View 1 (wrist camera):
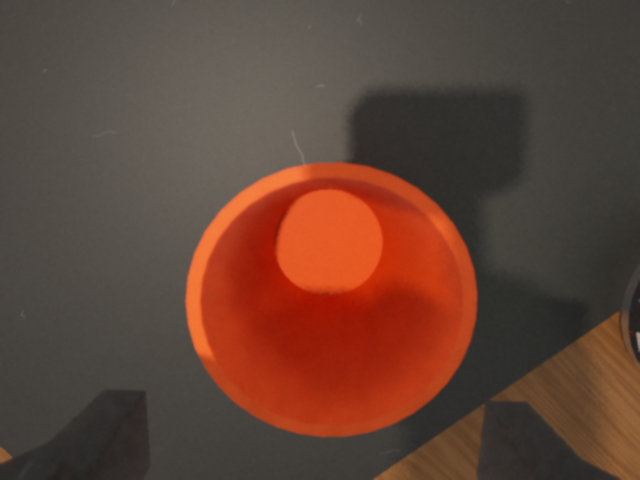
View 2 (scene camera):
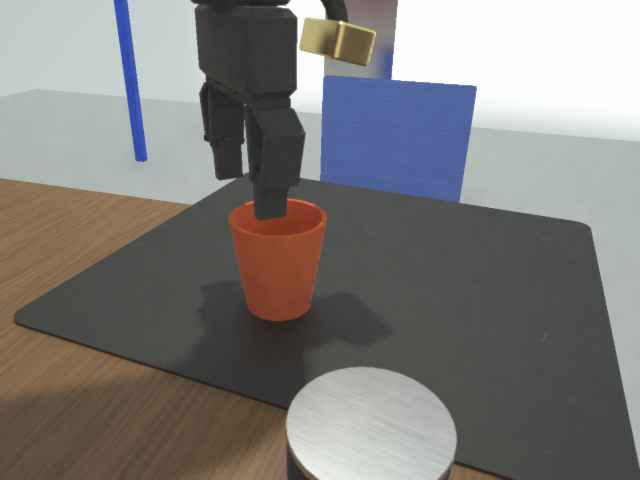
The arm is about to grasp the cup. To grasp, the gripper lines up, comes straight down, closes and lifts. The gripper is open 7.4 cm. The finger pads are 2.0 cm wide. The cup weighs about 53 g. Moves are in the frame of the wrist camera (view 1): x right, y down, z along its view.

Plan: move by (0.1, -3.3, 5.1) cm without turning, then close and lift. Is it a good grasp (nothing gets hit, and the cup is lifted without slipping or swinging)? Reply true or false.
false
